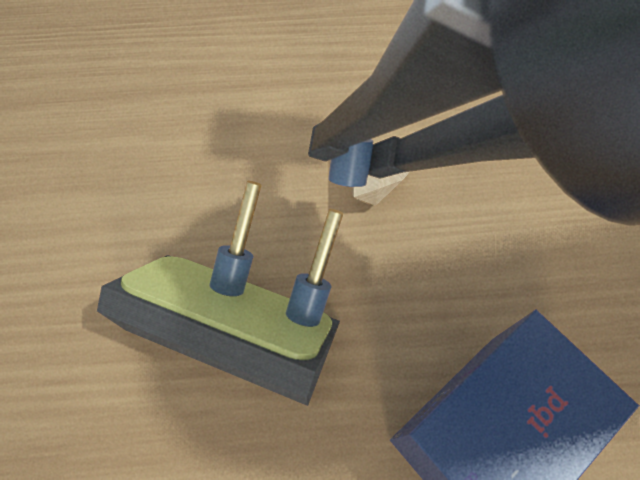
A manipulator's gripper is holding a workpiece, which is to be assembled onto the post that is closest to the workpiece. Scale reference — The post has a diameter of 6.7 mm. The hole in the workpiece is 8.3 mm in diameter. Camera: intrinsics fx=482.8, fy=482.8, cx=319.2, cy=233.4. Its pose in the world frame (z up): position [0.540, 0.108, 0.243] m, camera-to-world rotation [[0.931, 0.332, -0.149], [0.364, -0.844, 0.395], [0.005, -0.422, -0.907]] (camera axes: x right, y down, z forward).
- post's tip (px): (336, 211)
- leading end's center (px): (347, 182)
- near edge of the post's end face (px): (335, 213)
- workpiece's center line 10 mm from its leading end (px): (350, 159)
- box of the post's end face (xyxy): [328, 208, 343, 214]
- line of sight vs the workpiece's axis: 77°
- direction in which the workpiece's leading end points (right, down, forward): [-0.12, 0.93, 0.33]
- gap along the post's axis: 13.7 mm
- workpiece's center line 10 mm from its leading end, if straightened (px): (354, 159)
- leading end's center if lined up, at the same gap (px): (345, 181)
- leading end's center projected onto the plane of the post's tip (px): (337, 211)
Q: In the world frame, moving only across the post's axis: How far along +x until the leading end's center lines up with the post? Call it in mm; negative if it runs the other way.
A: -0.7
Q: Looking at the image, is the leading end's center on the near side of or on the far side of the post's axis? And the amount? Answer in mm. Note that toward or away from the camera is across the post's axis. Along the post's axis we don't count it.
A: far side, 0.4 mm
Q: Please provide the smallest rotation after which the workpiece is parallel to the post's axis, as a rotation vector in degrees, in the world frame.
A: [-6, 5, -7]
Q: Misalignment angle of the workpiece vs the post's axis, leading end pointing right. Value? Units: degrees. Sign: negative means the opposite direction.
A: +9
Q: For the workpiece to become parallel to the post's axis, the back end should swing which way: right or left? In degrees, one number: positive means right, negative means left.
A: +9
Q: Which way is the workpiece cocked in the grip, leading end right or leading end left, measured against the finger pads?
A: right
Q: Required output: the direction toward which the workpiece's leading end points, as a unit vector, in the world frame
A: [0.15, -0.70, -0.70]
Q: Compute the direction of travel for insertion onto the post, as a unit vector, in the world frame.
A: [0.00, -0.78, -0.63]
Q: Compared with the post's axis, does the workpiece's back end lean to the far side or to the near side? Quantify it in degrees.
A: near side, 5°
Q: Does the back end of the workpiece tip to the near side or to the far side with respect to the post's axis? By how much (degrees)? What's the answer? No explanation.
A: near side, 5°
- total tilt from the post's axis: 10°
